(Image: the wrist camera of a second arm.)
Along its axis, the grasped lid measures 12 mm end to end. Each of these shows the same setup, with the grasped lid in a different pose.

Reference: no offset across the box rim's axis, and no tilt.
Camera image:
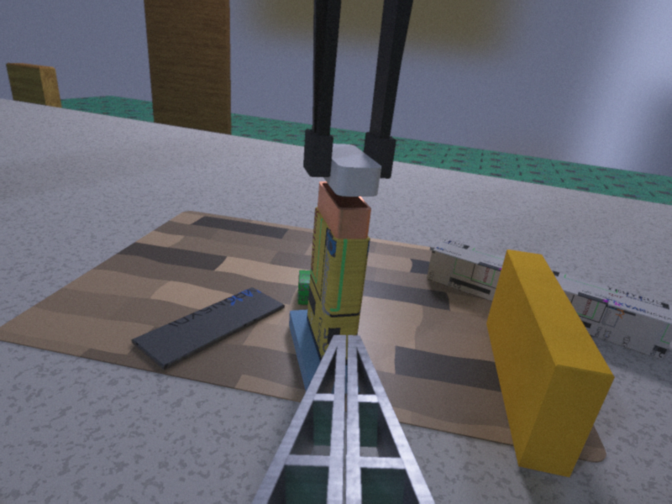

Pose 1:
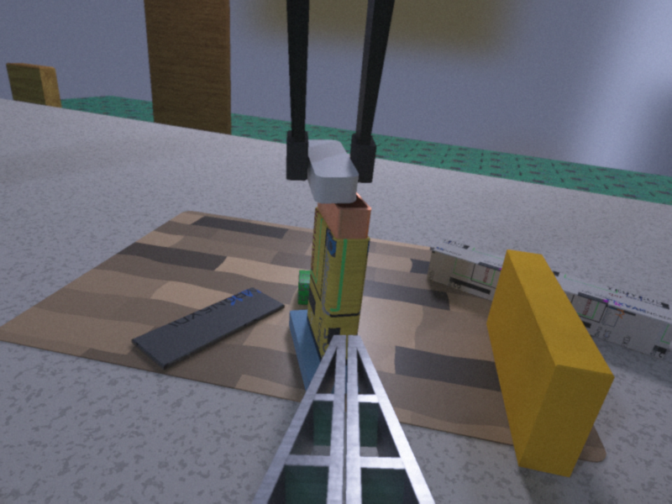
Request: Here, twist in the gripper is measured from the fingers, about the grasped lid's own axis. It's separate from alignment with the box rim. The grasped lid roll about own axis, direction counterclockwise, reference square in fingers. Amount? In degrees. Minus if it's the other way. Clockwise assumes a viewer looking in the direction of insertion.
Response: 6
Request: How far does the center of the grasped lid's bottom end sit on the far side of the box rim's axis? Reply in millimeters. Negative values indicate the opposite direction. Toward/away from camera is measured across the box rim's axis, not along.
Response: 4
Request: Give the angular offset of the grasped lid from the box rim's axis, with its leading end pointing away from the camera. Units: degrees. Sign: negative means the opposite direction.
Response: 8
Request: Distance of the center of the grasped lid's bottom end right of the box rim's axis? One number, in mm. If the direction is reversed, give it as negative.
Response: -8
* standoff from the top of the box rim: 4 mm

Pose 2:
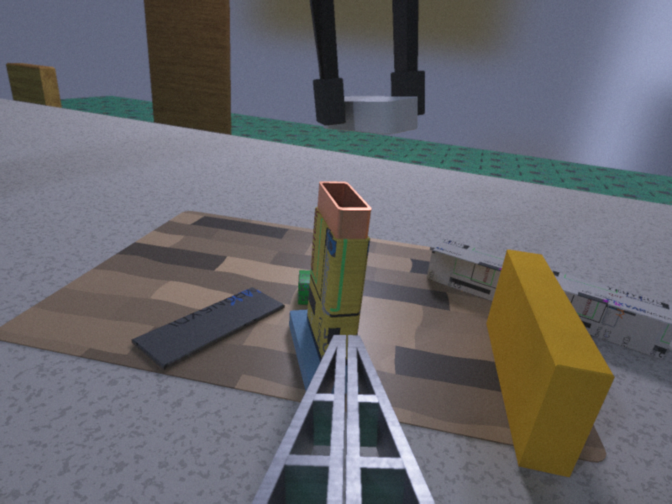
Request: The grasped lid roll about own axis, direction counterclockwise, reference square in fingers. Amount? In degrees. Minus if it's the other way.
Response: 23
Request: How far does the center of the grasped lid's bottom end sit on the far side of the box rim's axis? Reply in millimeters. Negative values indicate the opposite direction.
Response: 1
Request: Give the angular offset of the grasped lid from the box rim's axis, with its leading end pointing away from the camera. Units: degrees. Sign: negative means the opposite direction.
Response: -1
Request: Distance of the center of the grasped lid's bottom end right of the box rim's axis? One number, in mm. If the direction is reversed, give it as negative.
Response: 8
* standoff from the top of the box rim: 31 mm

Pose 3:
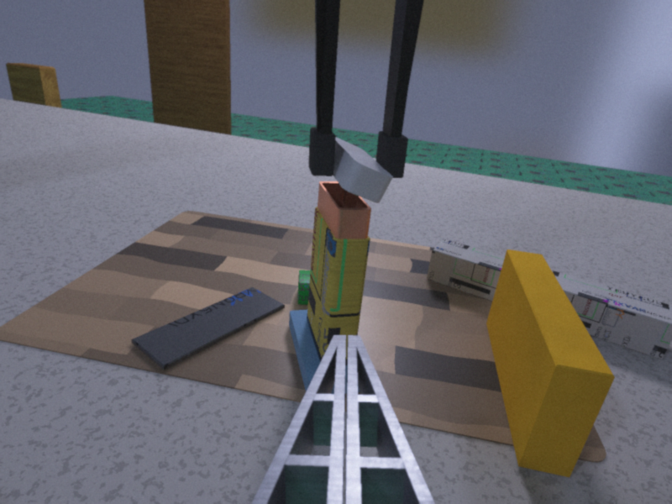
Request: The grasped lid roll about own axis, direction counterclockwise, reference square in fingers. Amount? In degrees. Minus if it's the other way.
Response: 6
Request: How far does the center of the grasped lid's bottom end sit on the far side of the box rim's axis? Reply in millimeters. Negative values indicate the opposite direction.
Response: -2
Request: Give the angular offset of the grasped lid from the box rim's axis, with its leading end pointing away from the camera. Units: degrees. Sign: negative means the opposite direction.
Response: -4
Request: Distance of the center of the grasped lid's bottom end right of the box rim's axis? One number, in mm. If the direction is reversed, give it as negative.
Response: 1
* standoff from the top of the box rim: 8 mm

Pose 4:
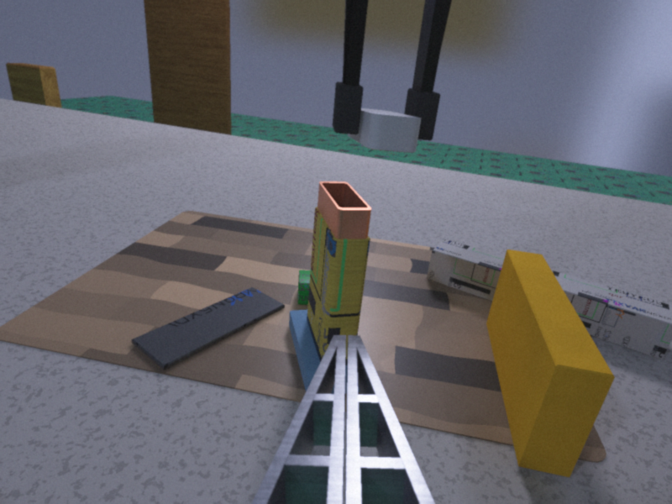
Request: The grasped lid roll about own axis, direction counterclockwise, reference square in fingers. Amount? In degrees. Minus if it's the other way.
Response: 5
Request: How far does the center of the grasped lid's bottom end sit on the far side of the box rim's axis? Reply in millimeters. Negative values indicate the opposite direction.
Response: -14
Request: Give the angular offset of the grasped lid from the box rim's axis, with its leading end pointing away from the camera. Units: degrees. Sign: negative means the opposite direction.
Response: -4
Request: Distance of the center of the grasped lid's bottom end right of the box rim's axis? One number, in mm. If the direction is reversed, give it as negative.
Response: 12
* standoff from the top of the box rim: 27 mm

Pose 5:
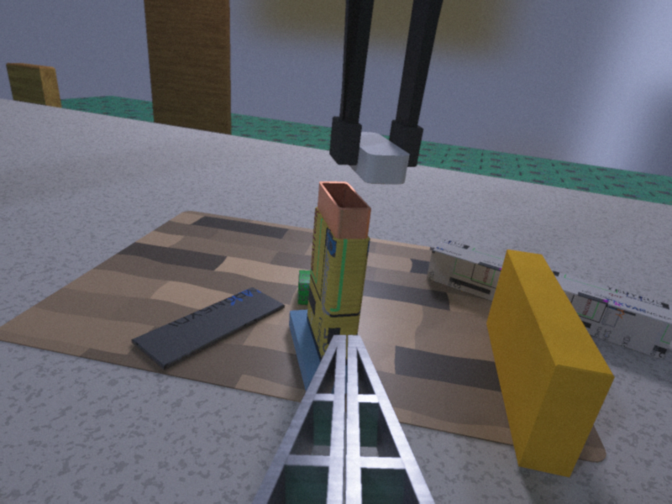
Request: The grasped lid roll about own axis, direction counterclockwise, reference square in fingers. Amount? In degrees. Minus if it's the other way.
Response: 0
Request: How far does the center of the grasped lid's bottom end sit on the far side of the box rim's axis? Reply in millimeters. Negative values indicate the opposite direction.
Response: 5
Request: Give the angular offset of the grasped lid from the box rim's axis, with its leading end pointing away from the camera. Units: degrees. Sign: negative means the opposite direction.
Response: 1
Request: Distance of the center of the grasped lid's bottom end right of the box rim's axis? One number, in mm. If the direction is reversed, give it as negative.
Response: 11
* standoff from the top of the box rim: 12 mm

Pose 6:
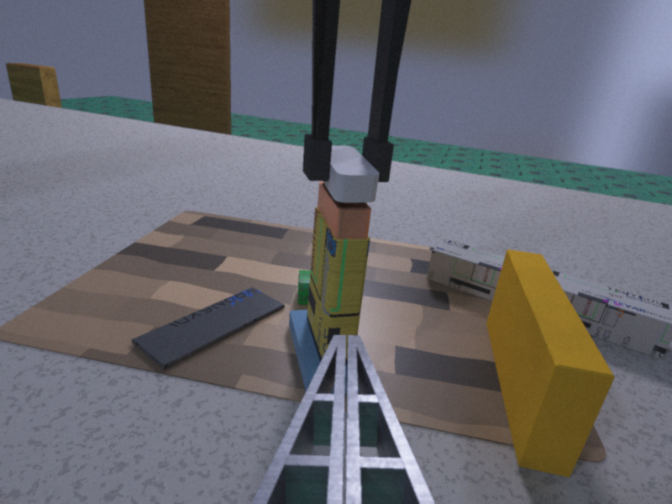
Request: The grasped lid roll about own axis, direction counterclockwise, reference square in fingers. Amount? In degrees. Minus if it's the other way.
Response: 0
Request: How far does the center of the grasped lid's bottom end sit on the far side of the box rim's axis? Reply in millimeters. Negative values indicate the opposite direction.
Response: 3
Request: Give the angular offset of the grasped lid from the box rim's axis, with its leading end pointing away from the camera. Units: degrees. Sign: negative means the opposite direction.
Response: 3
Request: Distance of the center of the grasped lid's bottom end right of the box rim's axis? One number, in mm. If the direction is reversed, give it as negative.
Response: 0
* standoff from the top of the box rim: 4 mm

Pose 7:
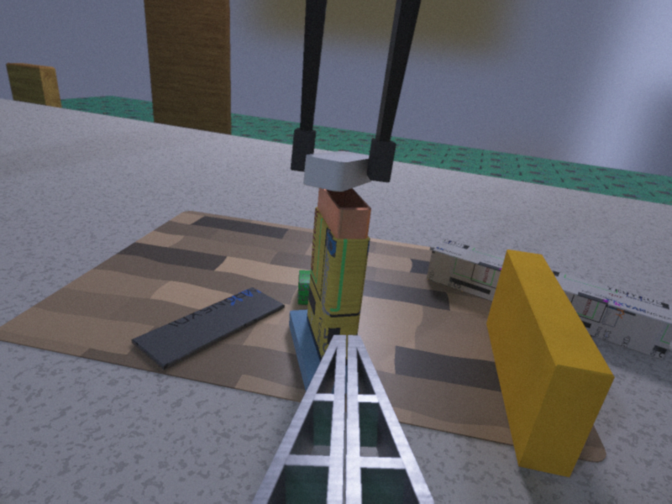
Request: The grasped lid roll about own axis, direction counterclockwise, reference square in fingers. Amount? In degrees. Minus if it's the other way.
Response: -24
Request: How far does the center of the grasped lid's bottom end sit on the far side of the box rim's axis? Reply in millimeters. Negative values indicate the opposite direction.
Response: 2
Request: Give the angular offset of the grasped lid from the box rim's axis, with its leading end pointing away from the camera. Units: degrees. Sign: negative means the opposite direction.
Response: -6
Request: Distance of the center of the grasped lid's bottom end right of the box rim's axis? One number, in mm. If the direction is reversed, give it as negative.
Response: -2
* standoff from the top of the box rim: 5 mm
